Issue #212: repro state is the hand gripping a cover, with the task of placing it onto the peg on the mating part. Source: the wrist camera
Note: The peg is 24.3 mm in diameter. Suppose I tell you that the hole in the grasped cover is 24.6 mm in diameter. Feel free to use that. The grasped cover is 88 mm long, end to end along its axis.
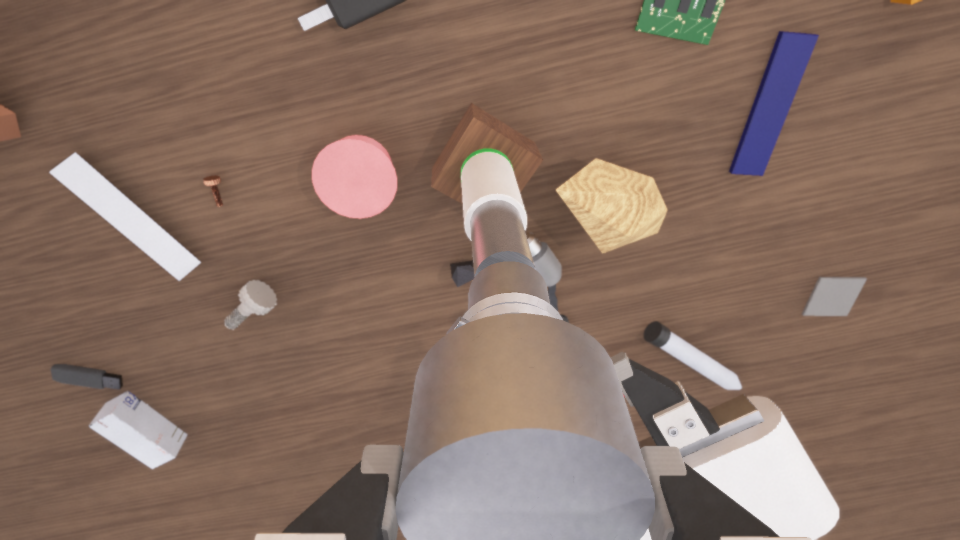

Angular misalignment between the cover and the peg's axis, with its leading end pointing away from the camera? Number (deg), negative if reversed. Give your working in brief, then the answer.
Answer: If it were straight, the cover would be seen about 35° from end-on
It's seen about 35° from end-on
Its rear end leans 35 - 35 = 0°
=> 0
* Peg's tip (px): (505, 278)
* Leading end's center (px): (508, 294)
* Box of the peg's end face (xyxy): [474, 251, 536, 303]
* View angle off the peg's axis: 34°
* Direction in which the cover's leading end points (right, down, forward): [0.01, -0.53, 0.85]
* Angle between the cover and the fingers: 0°
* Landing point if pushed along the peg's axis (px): (504, 277)
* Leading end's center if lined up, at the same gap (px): (508, 295)
